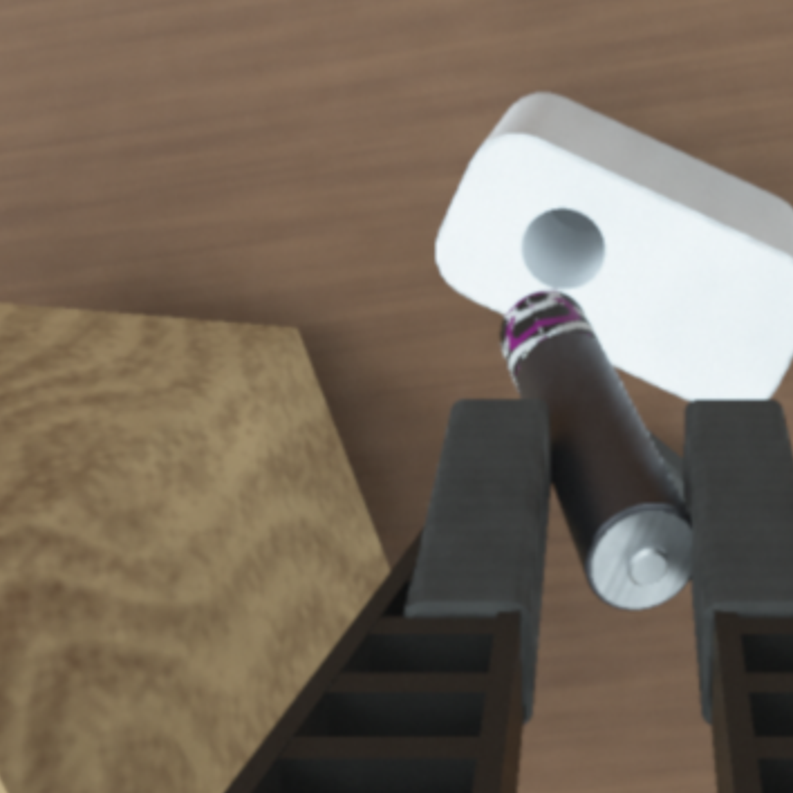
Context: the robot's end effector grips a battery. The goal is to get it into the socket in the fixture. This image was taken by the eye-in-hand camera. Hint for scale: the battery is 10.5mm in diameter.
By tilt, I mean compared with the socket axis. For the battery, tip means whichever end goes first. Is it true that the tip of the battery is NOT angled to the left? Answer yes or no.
no
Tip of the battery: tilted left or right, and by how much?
Left by 20°
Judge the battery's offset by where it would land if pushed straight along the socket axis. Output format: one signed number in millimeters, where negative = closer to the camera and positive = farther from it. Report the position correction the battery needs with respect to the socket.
-3
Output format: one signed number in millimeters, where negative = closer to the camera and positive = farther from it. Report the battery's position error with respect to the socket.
3
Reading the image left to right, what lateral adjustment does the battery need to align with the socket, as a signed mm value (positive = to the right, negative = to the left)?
-1 mm
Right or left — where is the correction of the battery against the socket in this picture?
Left
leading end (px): (543, 329)
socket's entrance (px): (563, 249)
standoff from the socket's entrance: 20 mm
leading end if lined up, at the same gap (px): (542, 304)
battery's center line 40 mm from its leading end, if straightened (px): (482, 502)
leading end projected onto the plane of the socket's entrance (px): (563, 271)
